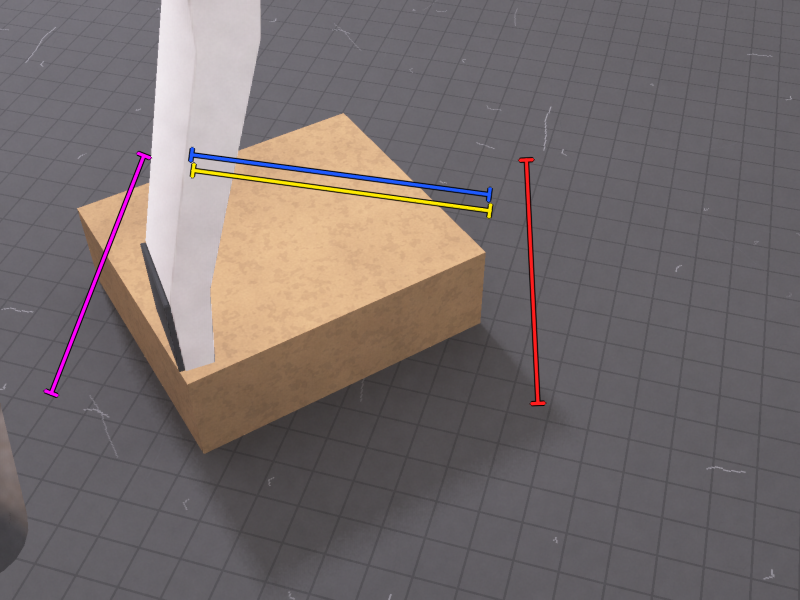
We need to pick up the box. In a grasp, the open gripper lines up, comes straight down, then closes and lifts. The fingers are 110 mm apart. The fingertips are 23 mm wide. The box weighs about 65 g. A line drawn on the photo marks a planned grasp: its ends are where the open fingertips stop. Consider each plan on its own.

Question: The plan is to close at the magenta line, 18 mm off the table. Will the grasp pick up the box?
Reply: No

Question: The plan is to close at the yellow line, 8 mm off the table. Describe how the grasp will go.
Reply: It slips out as the fingers close.
